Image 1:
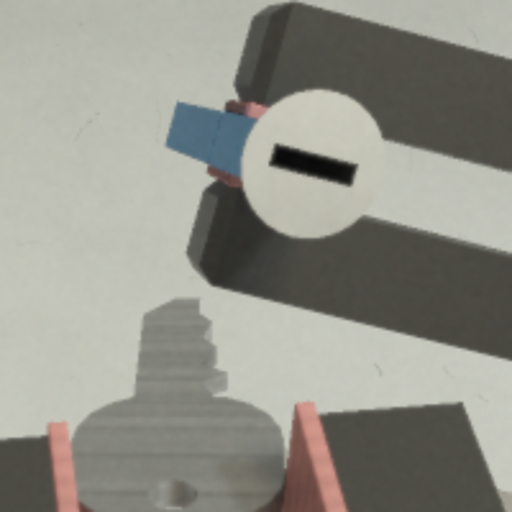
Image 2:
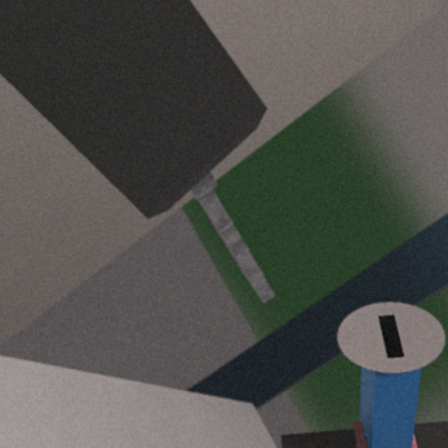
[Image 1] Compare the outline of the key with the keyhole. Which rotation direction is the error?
Counterclockwise
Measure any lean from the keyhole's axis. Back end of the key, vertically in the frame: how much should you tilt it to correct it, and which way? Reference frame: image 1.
21°, up
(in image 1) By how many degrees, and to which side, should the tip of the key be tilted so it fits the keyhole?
11° to the left
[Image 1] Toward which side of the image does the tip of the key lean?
Right
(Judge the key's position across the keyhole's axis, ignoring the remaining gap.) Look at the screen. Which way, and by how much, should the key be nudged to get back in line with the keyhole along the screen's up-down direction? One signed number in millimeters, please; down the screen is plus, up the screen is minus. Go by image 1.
-14 mm
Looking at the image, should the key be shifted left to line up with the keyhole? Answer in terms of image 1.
No
